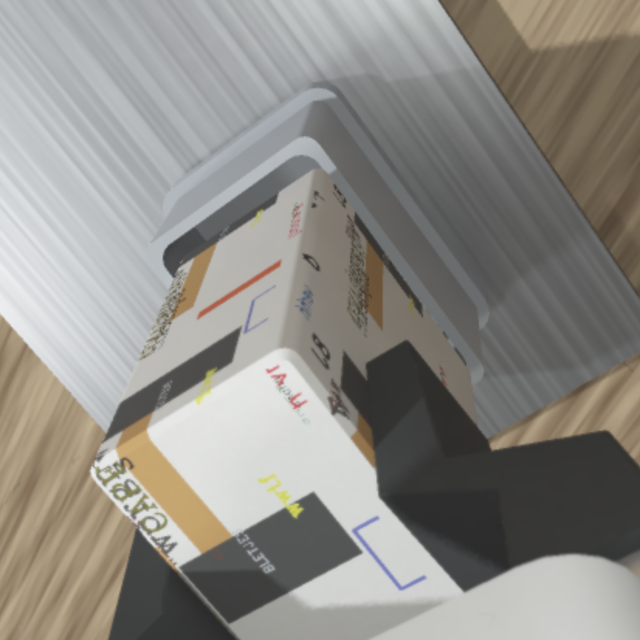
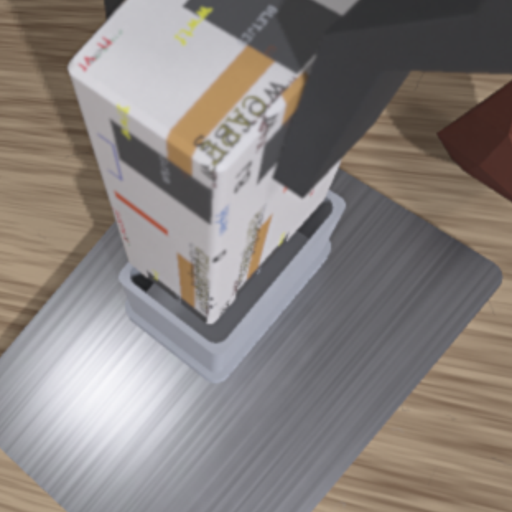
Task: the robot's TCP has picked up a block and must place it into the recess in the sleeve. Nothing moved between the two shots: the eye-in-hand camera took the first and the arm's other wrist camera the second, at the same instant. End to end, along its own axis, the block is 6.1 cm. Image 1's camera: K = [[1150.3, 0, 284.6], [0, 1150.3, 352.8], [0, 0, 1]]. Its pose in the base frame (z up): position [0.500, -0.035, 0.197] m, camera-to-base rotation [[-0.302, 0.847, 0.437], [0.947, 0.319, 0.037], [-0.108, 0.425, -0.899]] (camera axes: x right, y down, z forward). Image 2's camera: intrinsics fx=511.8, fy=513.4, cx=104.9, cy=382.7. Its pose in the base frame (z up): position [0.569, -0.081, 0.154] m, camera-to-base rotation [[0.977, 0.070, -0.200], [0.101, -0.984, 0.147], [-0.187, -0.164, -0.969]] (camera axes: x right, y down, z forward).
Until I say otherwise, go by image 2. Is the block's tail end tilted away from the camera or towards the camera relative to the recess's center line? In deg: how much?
2° away
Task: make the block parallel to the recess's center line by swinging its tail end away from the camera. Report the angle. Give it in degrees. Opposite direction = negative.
-2
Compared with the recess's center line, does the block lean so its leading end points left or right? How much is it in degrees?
0°
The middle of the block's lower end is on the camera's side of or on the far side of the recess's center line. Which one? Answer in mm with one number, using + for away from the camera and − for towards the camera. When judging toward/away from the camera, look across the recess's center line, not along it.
1.9
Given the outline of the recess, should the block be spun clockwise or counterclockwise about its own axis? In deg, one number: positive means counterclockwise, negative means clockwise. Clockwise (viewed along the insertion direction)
1
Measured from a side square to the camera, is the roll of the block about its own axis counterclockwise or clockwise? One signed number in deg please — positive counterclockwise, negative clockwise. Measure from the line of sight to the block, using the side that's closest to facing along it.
-35
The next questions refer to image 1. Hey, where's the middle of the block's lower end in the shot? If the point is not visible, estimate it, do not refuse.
x=328, y=317
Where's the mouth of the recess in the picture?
x=315, y=314
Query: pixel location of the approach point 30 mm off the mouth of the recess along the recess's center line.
x=296, y=403
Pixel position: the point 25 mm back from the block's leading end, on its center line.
x=319, y=395
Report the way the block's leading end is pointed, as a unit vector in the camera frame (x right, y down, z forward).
[0.08, -0.44, 0.89]
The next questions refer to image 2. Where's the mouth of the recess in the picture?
x=228, y=241
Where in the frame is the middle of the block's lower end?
x=224, y=229
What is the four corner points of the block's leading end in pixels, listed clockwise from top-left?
x=238, y=141, x=322, y=196, x=209, y=323, x=130, y=261
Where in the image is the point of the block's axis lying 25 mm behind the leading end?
x=230, y=166
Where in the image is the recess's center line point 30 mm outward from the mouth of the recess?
x=236, y=172
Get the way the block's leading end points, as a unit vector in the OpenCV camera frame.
[0.18, 0.19, 0.97]
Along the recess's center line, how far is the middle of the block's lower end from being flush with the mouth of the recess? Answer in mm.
2.6 mm
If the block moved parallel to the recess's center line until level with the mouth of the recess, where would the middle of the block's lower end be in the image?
x=224, y=234
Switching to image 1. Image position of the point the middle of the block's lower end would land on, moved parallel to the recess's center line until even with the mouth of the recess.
x=329, y=311
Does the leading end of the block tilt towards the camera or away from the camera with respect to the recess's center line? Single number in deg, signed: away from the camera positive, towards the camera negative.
-1
